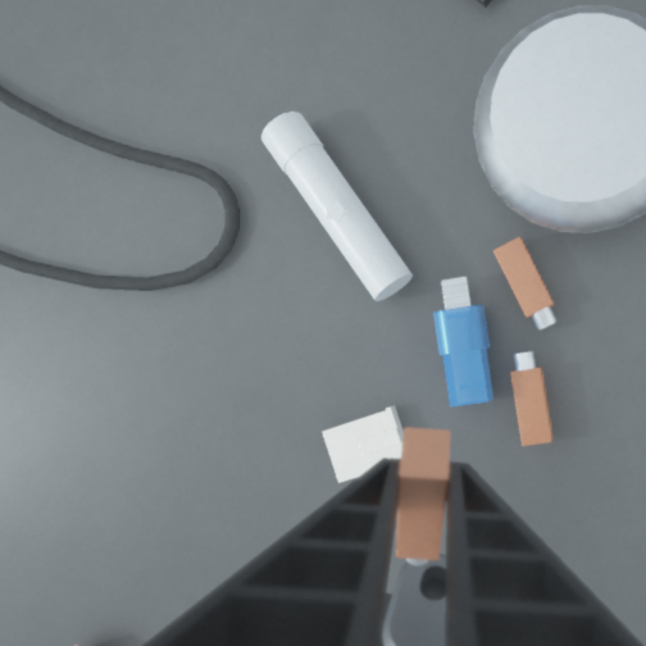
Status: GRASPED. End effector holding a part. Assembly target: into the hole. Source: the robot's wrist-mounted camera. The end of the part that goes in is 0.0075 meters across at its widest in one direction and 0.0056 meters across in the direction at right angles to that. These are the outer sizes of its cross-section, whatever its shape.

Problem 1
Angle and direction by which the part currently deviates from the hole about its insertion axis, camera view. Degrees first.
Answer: 10° counterclockwise

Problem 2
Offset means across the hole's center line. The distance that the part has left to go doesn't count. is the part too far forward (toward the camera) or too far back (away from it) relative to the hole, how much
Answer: too far back, 0.7 mm

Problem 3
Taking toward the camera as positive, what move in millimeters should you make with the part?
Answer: 0.7 mm

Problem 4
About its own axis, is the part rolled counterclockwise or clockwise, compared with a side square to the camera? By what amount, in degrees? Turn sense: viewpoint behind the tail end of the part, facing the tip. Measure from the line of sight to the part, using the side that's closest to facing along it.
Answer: 0 degrees

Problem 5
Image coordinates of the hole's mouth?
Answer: (435, 582)

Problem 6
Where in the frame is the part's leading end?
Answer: (418, 550)

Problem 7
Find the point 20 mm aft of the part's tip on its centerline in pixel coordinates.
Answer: (422, 496)

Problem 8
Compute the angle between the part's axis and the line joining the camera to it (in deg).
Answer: 30

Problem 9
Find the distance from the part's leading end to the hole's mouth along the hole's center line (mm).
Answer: 12.0

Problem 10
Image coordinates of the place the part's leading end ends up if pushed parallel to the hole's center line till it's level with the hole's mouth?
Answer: (415, 577)

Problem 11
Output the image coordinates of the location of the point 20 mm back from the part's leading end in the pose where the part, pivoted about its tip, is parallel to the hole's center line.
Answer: (422, 496)
